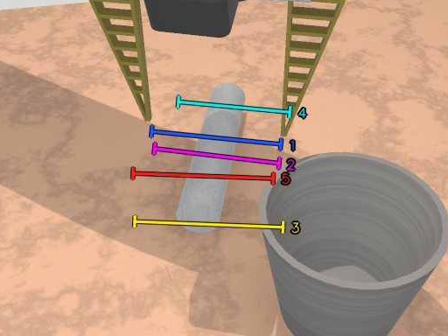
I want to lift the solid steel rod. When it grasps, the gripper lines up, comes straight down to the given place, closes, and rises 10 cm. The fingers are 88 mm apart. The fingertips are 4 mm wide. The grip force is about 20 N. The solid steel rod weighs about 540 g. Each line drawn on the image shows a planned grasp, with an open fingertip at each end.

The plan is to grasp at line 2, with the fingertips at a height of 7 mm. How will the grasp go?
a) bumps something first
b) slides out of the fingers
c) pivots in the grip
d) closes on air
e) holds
e
